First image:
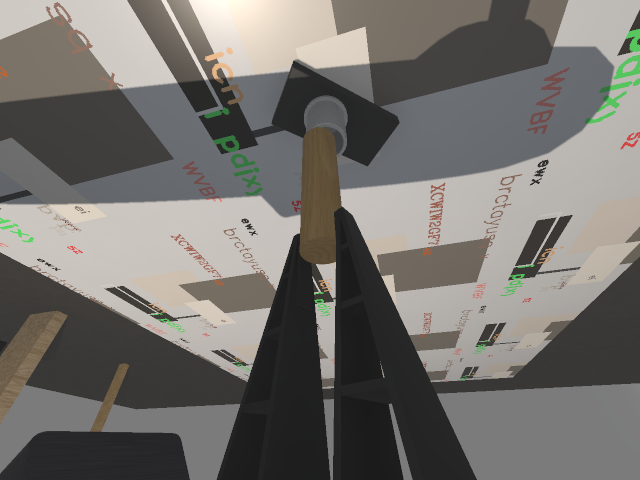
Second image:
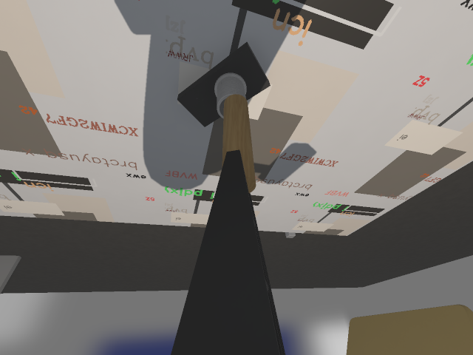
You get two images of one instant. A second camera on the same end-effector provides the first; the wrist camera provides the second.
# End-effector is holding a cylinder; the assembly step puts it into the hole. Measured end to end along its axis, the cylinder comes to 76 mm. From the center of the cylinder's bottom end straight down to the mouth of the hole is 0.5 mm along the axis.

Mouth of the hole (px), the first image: [326, 143]
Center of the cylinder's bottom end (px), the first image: [318, 142]
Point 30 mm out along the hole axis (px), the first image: [327, 175]
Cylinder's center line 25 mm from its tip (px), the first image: [319, 170]
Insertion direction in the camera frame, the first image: [0.00, -0.77, 0.64]
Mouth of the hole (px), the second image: [232, 108]
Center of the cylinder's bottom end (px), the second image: [235, 105]
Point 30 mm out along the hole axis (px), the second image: [234, 133]
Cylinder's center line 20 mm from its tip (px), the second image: [236, 121]
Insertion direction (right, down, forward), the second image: [-0.06, -0.78, 0.62]
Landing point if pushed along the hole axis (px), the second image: [235, 104]
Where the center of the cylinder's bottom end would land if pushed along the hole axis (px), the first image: [318, 141]

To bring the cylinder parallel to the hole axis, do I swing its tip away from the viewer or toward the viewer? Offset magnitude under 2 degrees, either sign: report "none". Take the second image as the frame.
none

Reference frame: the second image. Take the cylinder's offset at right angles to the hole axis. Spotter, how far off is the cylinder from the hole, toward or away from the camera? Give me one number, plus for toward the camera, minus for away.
+3 mm

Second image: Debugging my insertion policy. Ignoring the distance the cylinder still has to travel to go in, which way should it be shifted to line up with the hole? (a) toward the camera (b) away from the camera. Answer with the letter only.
b
